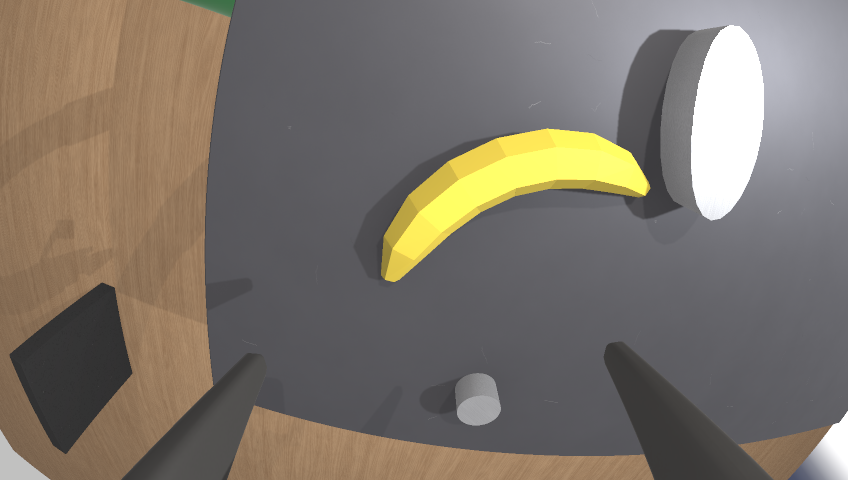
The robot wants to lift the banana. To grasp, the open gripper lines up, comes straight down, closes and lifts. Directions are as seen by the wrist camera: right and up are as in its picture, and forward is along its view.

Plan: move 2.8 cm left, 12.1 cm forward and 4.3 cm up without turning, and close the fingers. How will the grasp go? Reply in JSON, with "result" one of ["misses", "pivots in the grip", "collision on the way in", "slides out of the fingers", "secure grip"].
{"result": "collision on the way in"}
